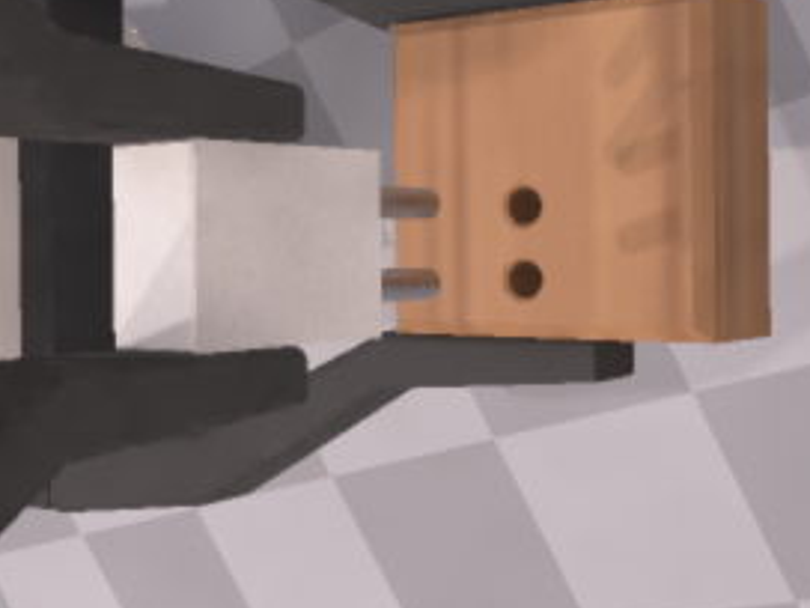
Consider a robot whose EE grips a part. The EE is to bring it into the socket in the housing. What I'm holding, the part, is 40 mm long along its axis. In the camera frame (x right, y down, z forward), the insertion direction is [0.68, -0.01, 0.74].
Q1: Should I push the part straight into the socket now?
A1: Yes. It's lined up and straight, so slide it straight in.

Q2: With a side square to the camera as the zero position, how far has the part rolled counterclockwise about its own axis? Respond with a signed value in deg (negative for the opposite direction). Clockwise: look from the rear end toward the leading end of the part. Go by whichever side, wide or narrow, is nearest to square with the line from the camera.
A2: 0
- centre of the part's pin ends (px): (427, 243)
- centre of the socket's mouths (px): (522, 242)
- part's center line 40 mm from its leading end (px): (152, 246)
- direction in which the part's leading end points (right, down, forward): [0.68, -0.01, 0.74]
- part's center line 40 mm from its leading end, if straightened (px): (152, 246)
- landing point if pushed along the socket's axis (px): (522, 242)
